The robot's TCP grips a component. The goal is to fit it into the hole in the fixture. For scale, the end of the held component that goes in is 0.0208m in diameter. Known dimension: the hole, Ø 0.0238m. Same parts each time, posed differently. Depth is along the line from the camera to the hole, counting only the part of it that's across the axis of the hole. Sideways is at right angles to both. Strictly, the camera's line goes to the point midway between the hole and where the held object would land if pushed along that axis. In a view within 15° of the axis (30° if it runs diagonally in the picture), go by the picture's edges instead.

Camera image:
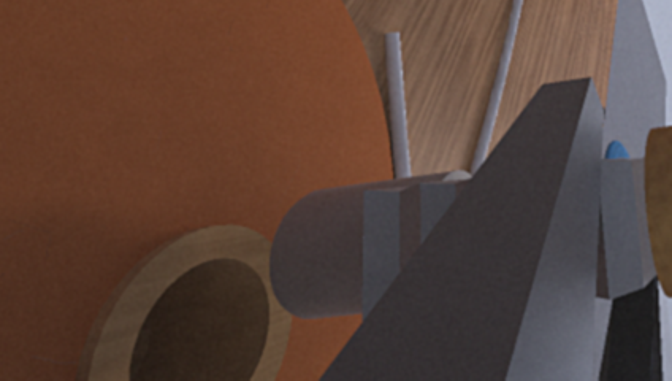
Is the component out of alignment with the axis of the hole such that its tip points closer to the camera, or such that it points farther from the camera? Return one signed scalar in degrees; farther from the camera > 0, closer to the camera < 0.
0
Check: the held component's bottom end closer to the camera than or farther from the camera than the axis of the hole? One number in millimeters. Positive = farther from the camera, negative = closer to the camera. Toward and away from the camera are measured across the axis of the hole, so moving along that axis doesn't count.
7
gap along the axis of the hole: 11 mm

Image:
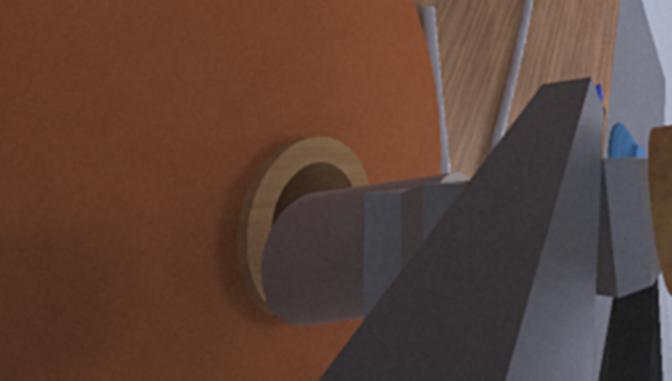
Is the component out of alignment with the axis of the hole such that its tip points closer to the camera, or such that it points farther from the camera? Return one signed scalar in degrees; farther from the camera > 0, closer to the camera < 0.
-2
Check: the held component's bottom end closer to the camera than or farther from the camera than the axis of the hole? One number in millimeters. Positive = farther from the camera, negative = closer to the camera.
-17
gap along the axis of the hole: 11 mm

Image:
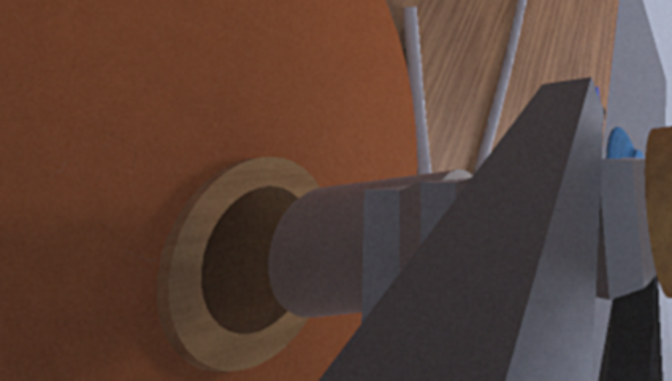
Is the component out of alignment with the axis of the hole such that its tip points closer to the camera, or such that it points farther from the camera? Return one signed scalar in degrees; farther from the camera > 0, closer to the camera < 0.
0
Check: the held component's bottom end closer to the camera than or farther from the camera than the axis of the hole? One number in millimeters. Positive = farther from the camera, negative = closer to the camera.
0
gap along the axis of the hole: 10 mm

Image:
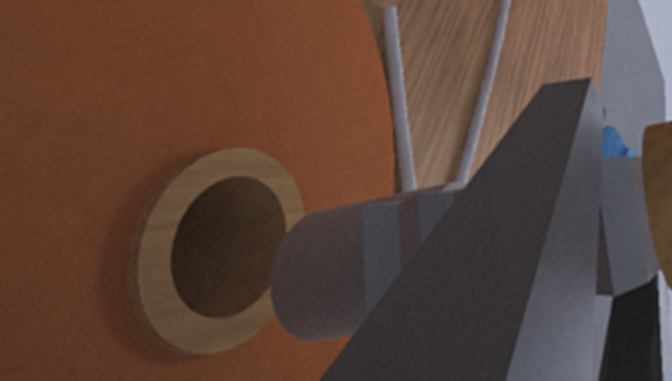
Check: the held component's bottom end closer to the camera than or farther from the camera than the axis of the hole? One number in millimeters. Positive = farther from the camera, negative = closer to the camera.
-1
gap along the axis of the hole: 17 mm

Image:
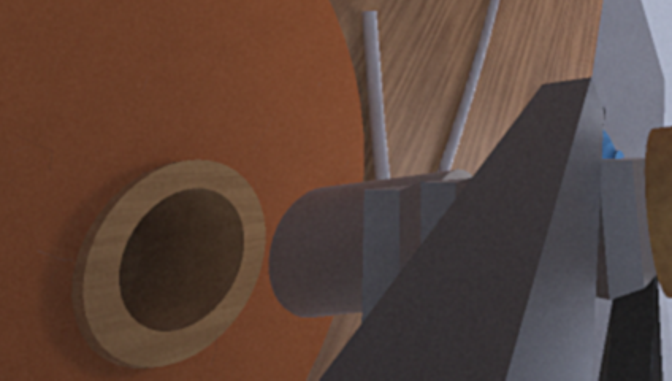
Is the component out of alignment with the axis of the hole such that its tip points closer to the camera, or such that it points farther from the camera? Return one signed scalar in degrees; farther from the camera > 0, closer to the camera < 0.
0
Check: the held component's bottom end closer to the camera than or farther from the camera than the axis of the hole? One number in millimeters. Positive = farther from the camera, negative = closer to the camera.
-1
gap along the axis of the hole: 26 mm

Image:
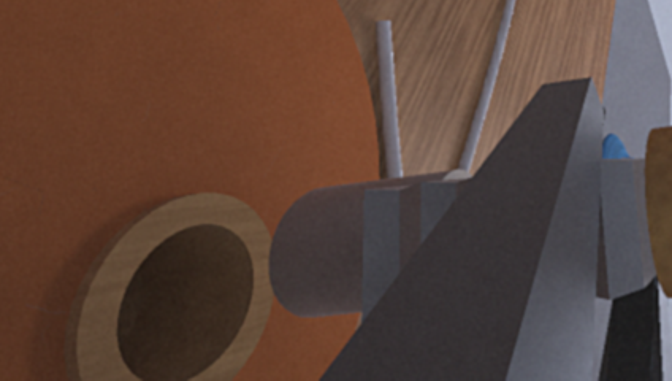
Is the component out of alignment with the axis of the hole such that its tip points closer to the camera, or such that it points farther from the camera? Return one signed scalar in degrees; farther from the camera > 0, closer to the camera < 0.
0
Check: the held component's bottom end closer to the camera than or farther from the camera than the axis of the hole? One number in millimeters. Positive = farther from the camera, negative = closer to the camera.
5
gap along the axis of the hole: 18 mm

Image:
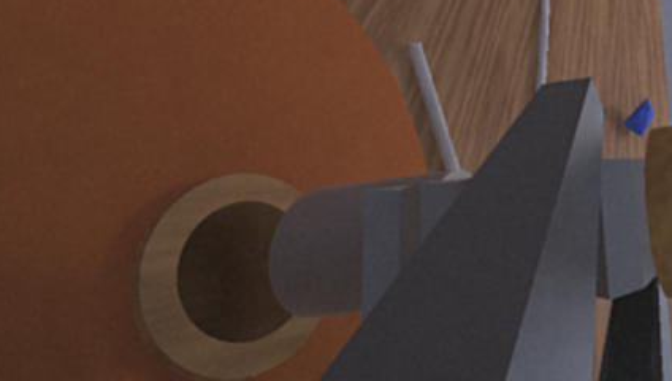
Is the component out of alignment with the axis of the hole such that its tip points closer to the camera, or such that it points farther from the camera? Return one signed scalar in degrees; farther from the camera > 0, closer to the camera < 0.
-7
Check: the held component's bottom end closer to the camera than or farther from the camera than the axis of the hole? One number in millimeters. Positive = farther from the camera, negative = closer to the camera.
1
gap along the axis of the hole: 13 mm
